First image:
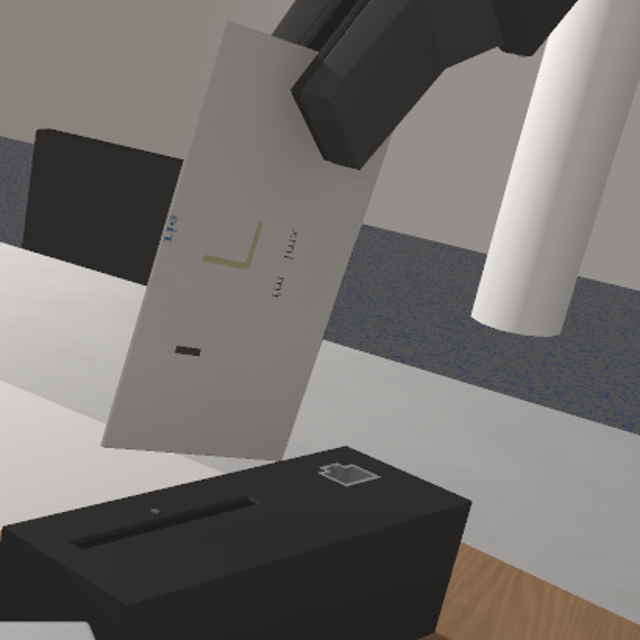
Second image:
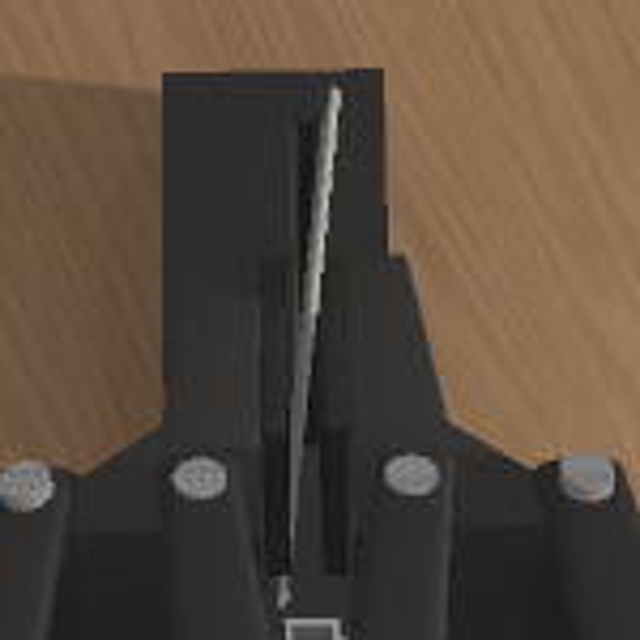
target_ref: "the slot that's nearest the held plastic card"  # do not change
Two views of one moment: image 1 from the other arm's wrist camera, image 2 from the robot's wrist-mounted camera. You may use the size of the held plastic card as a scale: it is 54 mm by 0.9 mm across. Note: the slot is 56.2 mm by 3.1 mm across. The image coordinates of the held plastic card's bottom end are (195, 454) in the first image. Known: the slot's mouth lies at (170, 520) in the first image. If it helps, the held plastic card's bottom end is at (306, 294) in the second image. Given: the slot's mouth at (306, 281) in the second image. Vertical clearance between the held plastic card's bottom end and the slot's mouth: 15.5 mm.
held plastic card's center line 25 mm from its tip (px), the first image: (230, 345)
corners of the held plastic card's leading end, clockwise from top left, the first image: (105, 446), (274, 459), (277, 461), (107, 448)
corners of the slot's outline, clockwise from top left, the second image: (295, 121), (313, 121), (318, 444), (300, 444)
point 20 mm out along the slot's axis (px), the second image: (307, 266)
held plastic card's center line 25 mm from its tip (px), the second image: (307, 306)
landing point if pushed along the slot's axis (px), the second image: (306, 304)
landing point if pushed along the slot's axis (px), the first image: (183, 517)
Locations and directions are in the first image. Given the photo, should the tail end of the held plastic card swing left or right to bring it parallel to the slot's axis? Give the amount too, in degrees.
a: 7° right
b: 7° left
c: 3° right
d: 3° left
b
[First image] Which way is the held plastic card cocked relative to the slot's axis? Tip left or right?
left
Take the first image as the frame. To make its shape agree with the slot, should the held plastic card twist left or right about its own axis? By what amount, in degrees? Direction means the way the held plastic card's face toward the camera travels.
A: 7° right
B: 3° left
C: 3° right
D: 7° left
A
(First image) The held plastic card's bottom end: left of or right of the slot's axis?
right
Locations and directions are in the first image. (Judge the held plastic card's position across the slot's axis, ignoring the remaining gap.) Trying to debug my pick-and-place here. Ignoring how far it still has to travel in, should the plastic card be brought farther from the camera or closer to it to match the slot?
Closer
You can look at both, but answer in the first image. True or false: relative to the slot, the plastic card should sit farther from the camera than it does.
False
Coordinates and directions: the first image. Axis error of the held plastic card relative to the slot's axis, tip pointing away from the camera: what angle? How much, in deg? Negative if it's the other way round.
-8
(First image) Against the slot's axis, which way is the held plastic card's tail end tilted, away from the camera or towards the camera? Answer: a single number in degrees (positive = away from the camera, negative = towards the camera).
8
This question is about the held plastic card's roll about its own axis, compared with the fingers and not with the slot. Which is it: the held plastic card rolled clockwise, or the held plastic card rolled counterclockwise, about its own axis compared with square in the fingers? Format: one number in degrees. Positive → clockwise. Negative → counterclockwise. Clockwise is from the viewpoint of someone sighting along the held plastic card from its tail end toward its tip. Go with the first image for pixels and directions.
7
